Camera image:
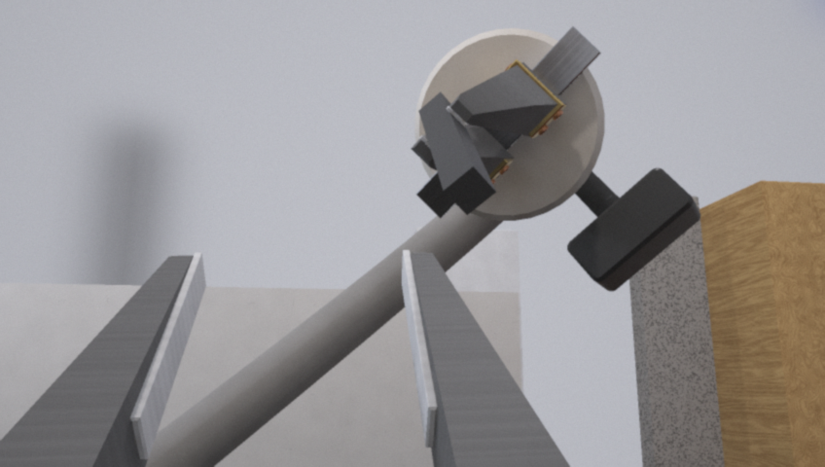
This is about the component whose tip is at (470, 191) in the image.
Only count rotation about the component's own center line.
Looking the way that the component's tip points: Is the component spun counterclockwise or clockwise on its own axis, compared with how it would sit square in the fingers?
Counterclockwise

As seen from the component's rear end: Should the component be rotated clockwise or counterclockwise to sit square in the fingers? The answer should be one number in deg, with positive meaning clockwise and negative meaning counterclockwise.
+8

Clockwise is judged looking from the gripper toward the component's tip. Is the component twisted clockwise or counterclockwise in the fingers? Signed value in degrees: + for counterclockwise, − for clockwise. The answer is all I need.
+8
